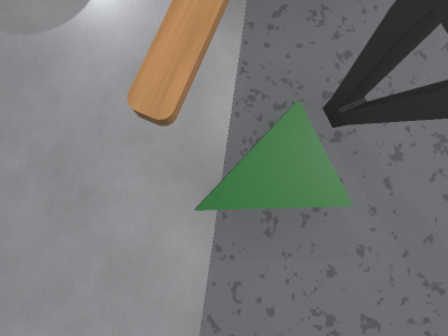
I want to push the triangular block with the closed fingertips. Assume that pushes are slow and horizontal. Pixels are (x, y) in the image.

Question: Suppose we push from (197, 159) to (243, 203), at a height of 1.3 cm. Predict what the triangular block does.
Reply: It slides, and turns counterclockwise by about 35° (seen from above).
